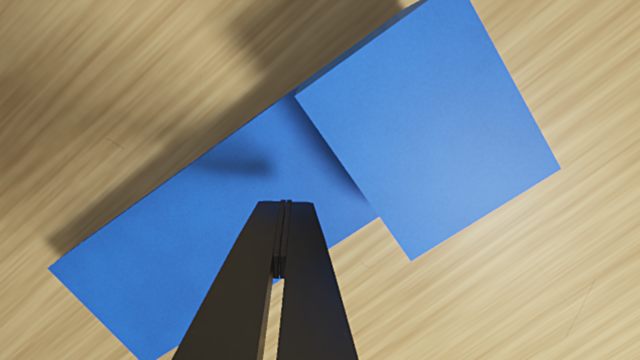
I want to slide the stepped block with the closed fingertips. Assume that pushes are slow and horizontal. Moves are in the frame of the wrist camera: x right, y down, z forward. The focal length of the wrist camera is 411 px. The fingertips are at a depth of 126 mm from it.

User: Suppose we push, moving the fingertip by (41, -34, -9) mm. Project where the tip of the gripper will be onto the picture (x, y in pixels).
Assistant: (425, 91)

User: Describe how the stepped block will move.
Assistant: It slides along with almost no turn.

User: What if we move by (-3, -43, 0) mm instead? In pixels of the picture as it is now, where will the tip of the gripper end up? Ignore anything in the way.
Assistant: (276, 71)

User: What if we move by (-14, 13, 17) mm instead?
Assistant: (251, 242)
